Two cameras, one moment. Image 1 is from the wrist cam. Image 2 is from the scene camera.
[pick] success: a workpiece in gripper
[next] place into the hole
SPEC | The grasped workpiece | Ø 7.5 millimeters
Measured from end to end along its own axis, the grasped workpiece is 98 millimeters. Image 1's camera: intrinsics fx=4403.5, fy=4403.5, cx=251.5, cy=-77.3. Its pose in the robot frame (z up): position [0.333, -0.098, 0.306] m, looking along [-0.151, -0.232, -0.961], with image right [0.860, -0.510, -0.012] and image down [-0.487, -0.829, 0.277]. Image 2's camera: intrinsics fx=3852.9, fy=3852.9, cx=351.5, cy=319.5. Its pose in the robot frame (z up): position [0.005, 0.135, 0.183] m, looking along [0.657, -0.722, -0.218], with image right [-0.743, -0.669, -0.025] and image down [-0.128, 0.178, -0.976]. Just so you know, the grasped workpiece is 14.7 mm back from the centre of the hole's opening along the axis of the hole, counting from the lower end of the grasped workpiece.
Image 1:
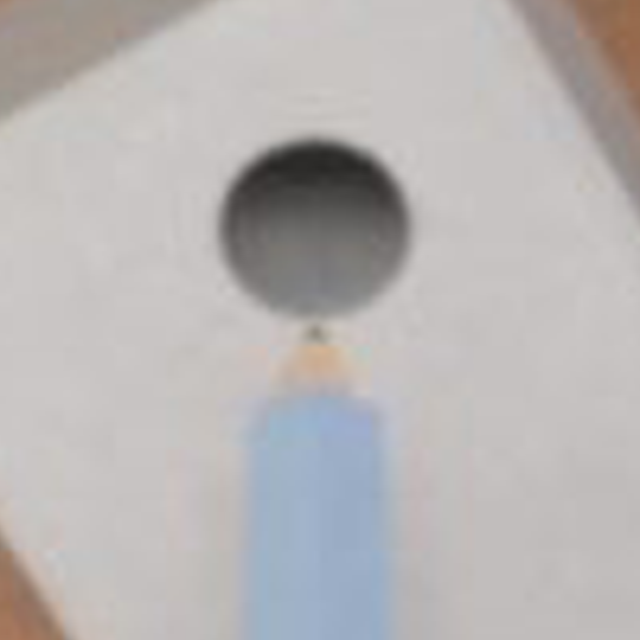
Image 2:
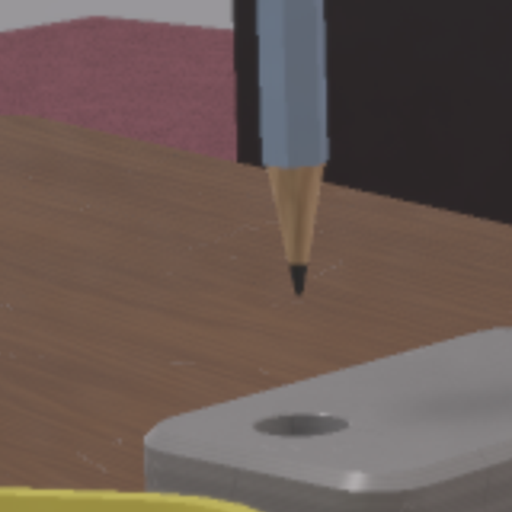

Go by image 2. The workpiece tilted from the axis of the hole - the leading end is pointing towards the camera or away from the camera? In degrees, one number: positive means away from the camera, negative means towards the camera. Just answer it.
0
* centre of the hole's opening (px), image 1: (315, 231)
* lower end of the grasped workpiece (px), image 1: (315, 332)
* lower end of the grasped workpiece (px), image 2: (299, 295)
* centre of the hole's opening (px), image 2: (301, 424)
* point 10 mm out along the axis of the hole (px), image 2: (298, 337)
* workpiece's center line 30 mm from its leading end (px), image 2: (291, 27)
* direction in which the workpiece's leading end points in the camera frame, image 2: [0.03, 0.98, 0.22]
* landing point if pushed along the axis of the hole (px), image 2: (302, 424)
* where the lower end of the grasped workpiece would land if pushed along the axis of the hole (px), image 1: (315, 234)
